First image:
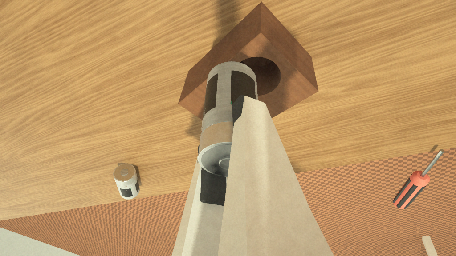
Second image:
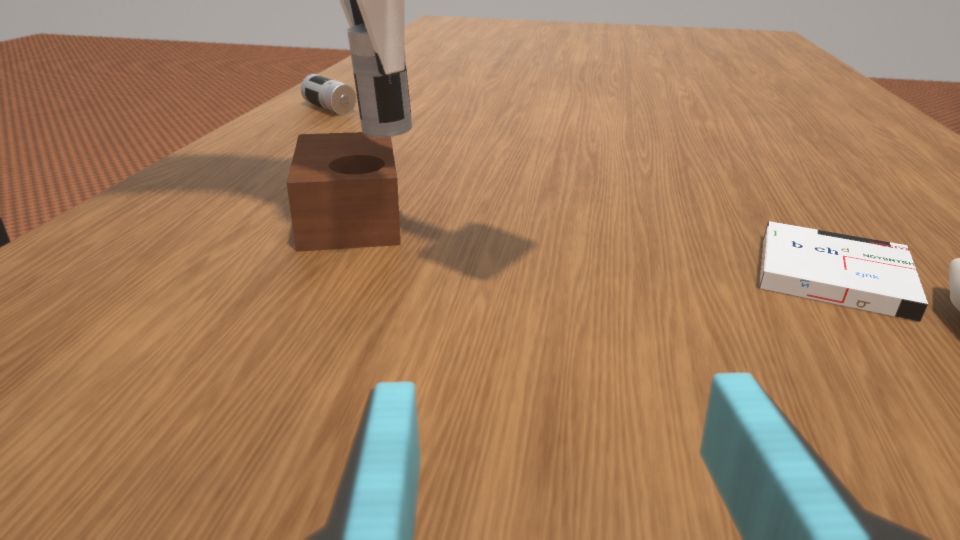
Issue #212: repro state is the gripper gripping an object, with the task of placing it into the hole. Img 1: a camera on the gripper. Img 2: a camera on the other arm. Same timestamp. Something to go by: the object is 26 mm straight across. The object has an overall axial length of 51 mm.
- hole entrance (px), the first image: [256, 77]
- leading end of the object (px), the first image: [231, 81]
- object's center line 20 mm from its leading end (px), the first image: [231, 108]
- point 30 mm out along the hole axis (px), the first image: [255, 112]
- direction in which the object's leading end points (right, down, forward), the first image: [0.02, -0.77, 0.64]
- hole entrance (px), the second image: [356, 164]
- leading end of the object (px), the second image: [387, 128]
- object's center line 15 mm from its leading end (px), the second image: [383, 99]
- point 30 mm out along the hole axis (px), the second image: [352, 107]
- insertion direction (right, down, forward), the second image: [-0.01, 0.87, 0.49]
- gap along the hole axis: 18 mm
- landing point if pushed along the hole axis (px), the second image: [389, 161]
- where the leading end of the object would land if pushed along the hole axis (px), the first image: [234, 61]

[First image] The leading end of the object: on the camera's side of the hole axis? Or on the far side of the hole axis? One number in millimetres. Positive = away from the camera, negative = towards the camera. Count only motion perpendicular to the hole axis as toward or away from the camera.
-10

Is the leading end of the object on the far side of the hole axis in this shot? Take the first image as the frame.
no

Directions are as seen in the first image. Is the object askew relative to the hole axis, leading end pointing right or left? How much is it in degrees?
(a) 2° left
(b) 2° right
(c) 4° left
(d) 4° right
c

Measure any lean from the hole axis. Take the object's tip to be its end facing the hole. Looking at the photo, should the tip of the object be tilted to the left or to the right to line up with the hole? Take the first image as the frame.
To the right.

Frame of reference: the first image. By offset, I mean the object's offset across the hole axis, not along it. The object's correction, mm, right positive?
14 mm

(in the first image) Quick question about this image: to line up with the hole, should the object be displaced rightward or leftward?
It should be displaced rightward.
